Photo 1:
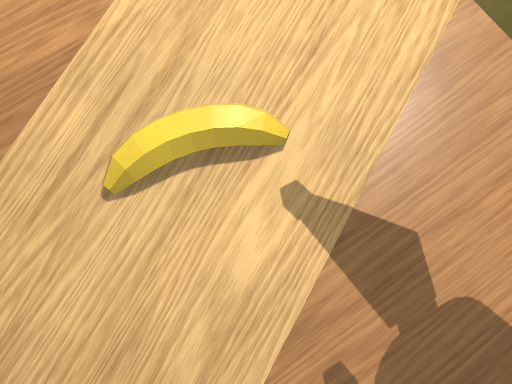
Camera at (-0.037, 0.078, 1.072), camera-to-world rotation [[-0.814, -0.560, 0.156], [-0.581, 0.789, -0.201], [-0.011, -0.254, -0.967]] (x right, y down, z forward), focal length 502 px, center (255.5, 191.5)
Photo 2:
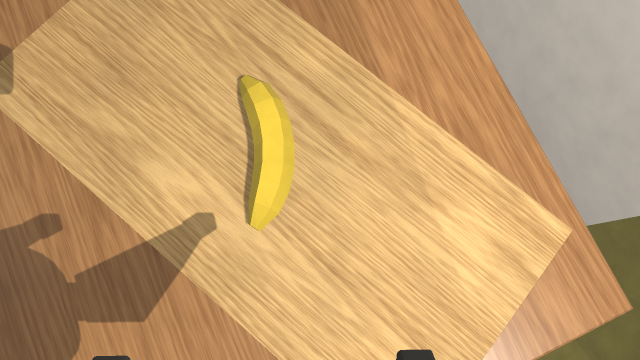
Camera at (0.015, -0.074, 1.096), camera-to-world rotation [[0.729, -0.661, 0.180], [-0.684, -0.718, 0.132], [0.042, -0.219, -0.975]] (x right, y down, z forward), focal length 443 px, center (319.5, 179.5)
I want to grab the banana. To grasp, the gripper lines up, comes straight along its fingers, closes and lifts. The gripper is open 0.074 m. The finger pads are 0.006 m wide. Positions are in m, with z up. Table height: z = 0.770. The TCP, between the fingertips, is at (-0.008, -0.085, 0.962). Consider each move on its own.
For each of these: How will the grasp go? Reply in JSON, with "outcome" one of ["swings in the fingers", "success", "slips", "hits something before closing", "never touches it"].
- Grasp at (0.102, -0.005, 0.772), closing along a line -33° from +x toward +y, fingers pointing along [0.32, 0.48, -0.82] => {"outcome": "hits something before closing"}
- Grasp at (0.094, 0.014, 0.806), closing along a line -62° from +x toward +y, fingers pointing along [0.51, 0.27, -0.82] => {"outcome": "never touches it"}
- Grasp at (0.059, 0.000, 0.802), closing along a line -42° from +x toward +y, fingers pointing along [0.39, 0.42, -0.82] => {"outcome": "never touches it"}
